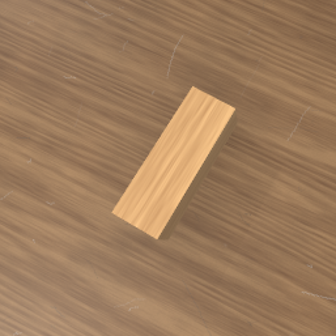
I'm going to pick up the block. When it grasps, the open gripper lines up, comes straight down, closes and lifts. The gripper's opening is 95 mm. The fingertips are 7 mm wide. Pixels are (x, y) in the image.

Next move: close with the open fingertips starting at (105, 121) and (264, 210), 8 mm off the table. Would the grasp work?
Yes
